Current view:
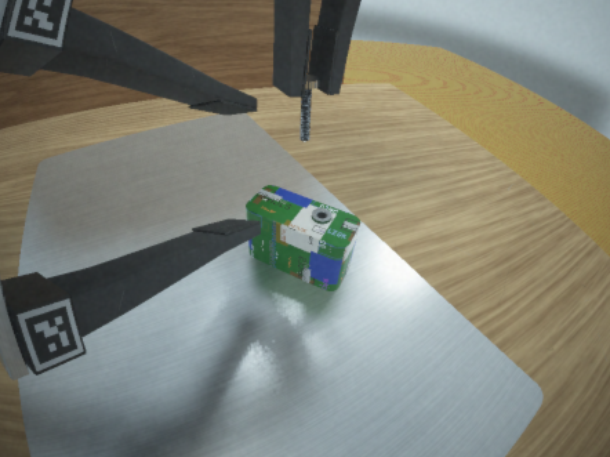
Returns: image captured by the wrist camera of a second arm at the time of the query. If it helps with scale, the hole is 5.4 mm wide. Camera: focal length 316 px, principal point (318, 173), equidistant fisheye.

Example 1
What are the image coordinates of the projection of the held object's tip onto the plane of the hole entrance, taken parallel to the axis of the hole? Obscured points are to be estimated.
(299, 203)
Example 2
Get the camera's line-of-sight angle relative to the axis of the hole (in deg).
48°
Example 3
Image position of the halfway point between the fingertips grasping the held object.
(305, 89)
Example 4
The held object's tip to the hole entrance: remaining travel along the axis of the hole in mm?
40.8 mm
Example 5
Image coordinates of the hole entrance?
(321, 214)
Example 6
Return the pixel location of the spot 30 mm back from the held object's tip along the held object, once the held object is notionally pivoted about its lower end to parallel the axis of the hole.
(309, 81)
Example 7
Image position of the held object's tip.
(304, 139)
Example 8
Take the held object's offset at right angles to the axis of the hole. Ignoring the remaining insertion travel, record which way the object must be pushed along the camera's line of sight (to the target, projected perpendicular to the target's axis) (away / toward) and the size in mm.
Toward, 7.1 mm
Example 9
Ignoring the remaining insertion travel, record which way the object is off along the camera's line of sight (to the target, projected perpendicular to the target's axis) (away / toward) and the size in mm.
Away, 7.1 mm
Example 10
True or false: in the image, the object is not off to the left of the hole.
False
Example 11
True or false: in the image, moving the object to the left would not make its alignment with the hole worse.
False
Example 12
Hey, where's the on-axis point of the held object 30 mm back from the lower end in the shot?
(307, 80)
